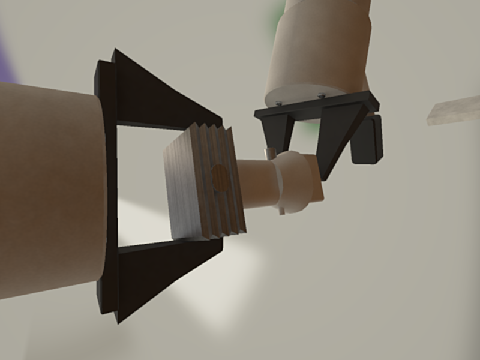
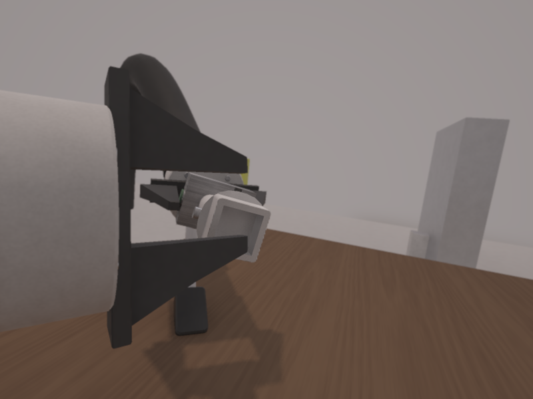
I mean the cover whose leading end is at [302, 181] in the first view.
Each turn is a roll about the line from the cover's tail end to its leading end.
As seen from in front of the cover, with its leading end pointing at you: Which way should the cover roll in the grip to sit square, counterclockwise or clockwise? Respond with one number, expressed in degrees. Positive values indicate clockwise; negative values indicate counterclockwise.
-12
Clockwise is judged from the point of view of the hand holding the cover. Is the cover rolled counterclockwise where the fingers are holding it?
Yes
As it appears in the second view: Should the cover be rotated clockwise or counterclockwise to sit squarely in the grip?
Counterclockwise
